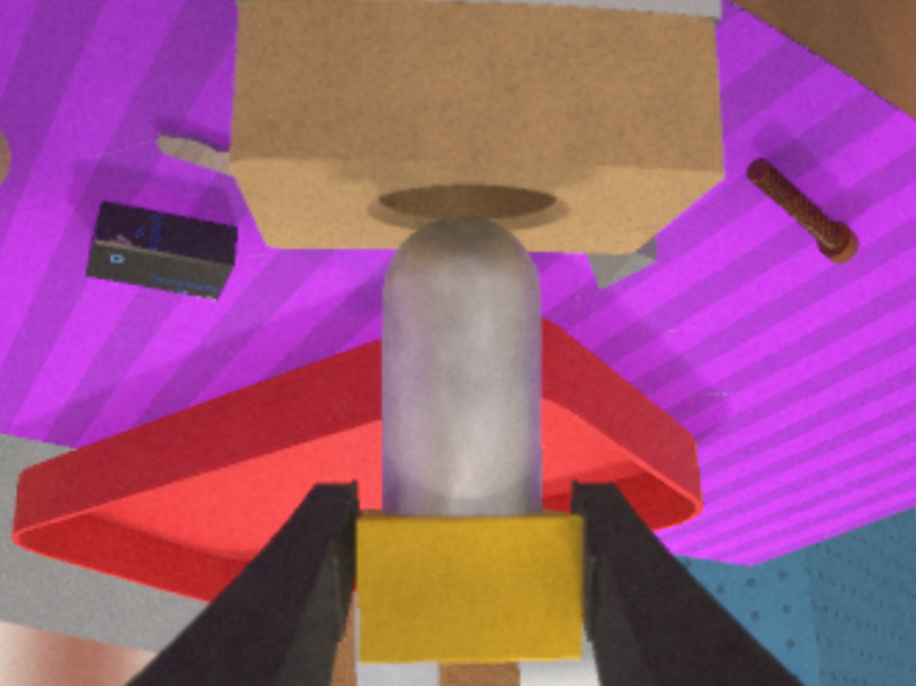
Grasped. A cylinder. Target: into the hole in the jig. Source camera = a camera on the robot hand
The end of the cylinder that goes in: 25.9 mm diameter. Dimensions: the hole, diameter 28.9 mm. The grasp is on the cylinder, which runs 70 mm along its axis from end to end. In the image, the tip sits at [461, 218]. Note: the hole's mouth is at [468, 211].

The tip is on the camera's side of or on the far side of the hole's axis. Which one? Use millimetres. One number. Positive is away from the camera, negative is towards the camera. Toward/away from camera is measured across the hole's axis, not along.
4.9
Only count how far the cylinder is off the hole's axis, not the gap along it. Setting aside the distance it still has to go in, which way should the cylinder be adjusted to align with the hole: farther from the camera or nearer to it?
Nearer
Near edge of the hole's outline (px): [468, 187]
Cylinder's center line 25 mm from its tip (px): [461, 368]
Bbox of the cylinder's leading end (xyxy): [446, 215, 477, 222]
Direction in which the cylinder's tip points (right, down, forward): [0.00, -1.00, 0.06]
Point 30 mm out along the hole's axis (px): [468, 396]
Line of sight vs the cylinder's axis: 77°
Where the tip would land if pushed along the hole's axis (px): [461, 218]
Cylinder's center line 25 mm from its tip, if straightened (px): [461, 368]
